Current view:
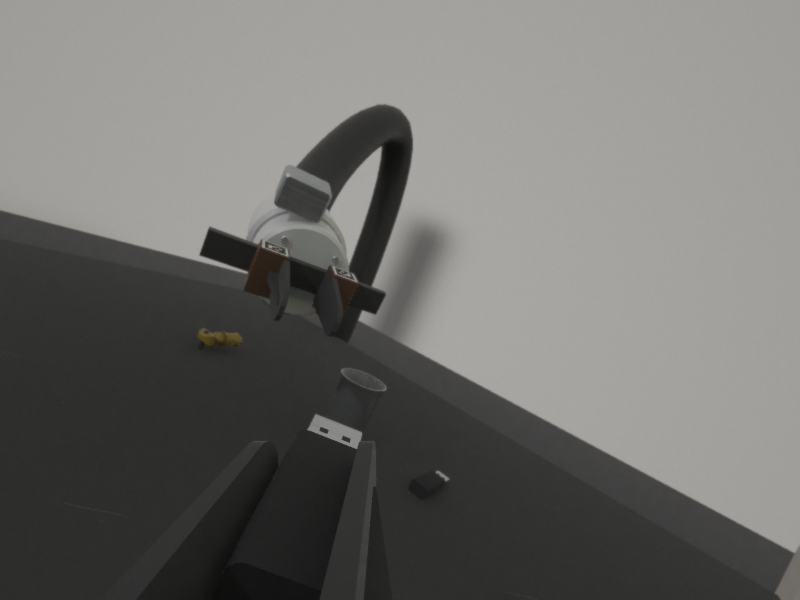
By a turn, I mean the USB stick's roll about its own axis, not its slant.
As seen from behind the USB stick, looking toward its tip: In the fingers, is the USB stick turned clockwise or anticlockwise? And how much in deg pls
Clockwise, 23 degrees

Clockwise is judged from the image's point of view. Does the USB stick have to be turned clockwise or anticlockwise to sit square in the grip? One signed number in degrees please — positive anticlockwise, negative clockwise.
+23

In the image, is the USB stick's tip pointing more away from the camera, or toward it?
Away
